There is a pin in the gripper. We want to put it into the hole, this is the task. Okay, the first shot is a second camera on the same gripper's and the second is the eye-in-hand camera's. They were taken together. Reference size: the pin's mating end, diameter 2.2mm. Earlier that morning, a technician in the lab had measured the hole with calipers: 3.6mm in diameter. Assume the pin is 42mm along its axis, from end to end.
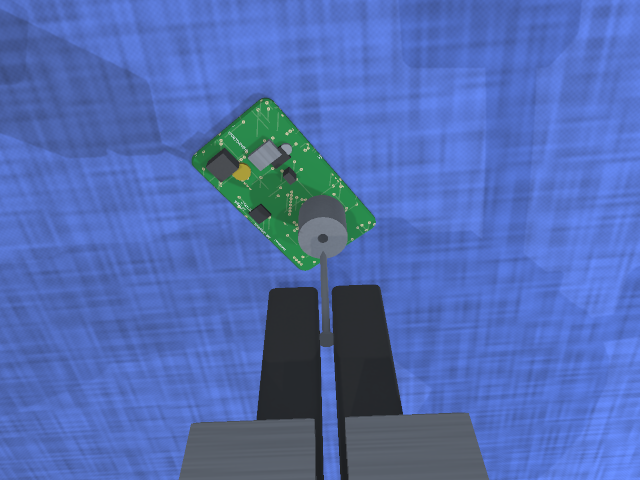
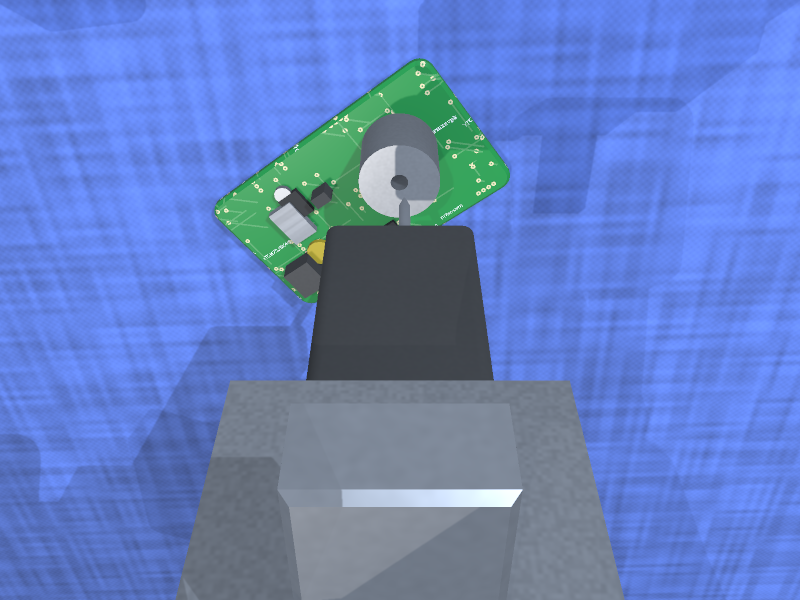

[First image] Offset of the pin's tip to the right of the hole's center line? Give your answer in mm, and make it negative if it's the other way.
0
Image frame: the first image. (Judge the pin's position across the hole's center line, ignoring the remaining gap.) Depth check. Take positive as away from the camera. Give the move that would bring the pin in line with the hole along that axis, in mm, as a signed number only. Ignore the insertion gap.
-1
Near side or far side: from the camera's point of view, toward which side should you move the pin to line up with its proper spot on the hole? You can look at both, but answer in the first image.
Near side
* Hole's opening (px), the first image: [322, 238]
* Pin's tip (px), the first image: [323, 251]
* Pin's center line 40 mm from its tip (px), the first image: [326, 335]
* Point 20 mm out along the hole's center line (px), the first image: [324, 273]
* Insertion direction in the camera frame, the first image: [-0.02, -0.55, 0.84]
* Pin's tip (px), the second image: [404, 198]
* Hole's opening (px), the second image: [399, 182]
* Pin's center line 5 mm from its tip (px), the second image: [404, 211]
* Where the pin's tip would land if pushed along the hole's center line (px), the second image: [404, 182]
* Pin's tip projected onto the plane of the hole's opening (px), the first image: [322, 240]
